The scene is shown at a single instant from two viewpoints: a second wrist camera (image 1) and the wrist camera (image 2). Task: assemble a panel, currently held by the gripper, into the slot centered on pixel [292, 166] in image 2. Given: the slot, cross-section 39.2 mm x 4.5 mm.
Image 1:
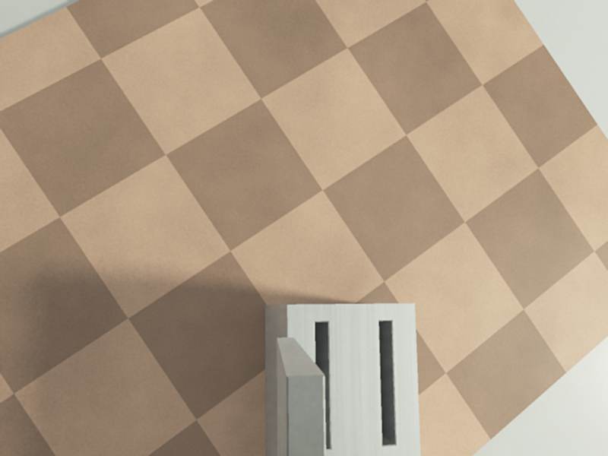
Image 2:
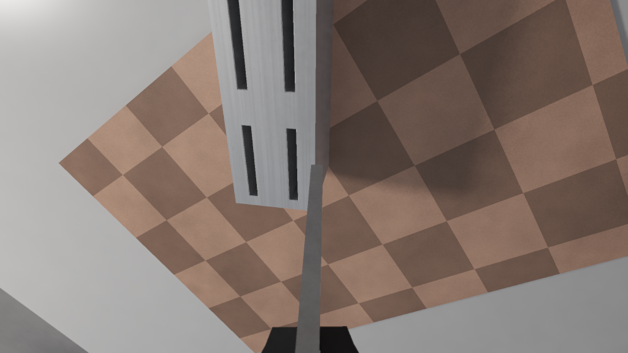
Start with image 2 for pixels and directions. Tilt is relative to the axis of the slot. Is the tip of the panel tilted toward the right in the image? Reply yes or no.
no
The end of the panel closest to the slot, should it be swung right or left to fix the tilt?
It should be swung right.
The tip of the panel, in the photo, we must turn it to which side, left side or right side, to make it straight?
right
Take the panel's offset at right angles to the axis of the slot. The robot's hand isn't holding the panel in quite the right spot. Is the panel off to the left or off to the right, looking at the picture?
It's off to the right.
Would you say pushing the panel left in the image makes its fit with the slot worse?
No
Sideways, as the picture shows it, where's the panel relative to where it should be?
Too far right
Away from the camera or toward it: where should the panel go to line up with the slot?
Away from it
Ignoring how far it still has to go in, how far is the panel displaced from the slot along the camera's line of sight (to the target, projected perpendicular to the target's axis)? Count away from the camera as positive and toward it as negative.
-8.2 mm
